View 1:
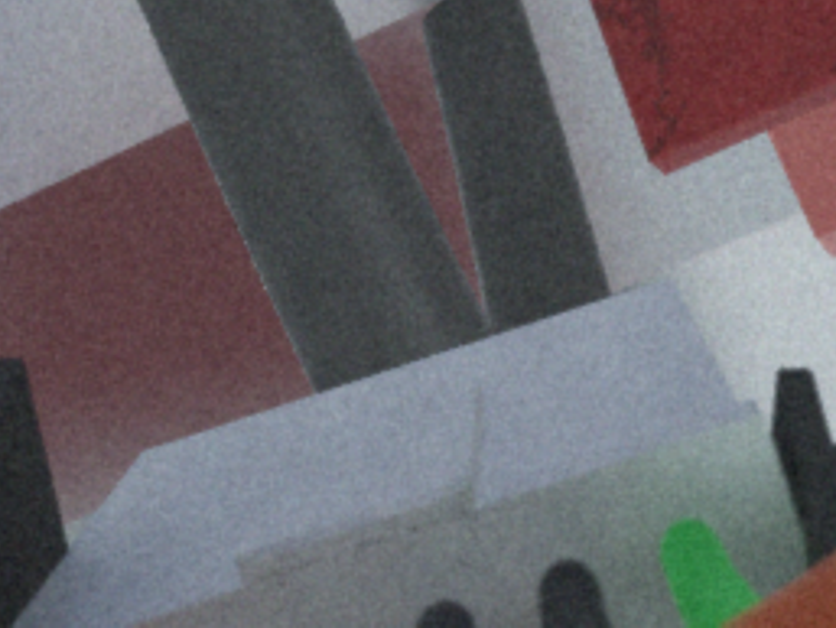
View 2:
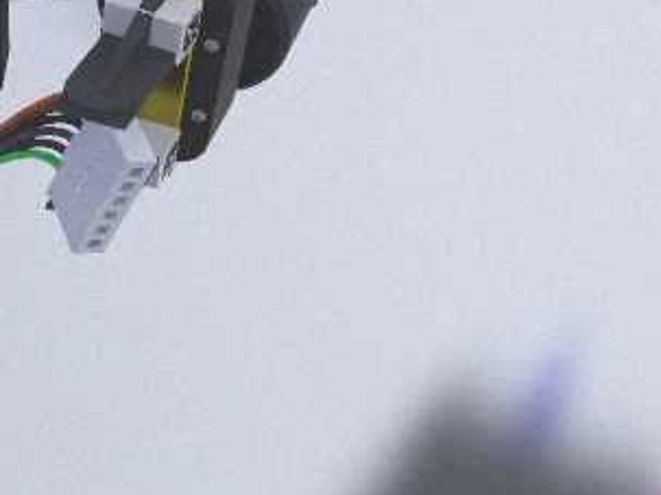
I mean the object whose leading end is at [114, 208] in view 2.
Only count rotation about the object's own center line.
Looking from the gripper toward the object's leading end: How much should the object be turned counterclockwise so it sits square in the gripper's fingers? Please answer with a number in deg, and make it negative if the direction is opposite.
-17
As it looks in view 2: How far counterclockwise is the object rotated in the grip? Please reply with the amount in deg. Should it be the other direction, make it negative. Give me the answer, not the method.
-17
